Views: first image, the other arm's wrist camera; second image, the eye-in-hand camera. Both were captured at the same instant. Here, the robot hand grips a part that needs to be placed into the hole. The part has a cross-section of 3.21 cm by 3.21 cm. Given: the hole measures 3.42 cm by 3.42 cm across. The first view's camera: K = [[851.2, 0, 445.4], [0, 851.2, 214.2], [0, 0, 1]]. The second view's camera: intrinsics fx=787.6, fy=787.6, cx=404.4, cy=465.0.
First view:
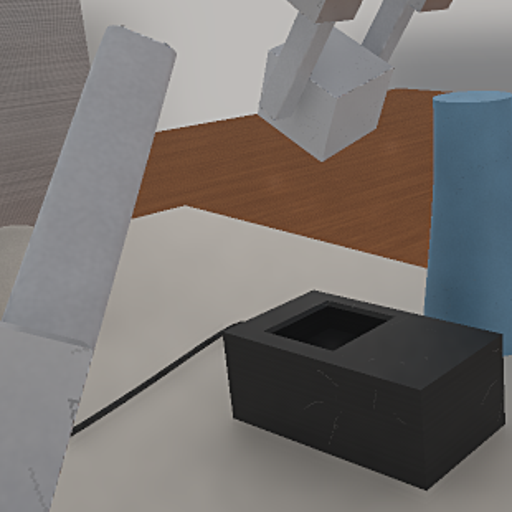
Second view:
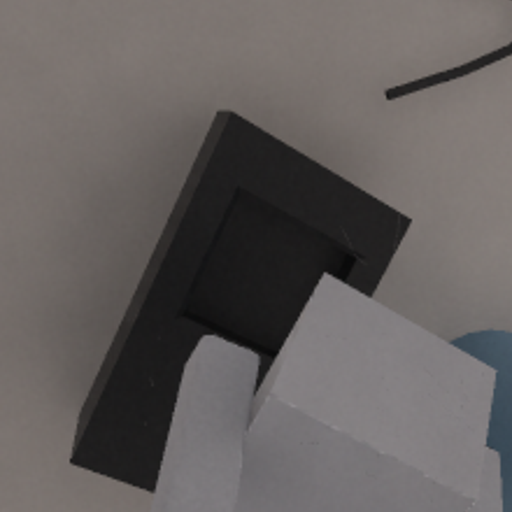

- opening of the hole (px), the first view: (330, 323)
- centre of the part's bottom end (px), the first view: (318, 122)
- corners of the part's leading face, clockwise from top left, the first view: (257, 115), (314, 85), (376, 128), (321, 162)
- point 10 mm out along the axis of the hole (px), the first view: (328, 300)
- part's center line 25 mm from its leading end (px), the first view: (330, 69)
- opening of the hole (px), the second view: (272, 288)
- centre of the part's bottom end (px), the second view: (368, 384)
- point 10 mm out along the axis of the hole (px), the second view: (277, 296)
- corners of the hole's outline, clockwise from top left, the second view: (240, 194), (358, 259), (300, 371), (182, 317)
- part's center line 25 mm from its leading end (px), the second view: (335, 487)
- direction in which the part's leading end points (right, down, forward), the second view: [0.17, -0.70, 0.69]
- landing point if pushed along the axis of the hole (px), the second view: (291, 291)
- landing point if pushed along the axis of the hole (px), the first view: (335, 319)
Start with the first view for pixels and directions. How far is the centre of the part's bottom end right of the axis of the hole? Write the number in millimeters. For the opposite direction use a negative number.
2
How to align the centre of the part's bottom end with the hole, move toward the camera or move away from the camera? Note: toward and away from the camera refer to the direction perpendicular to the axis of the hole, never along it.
toward
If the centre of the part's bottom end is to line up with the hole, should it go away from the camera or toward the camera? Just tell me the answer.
toward
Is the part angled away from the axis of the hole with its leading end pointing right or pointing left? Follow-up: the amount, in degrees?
left, 14°
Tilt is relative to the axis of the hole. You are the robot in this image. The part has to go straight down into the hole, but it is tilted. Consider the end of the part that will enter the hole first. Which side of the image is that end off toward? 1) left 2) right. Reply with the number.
1
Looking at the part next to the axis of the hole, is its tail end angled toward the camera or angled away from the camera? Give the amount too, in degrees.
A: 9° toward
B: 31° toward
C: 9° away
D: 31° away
B
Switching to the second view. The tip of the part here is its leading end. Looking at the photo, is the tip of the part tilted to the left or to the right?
To the right.
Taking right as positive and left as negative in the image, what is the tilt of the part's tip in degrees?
26°
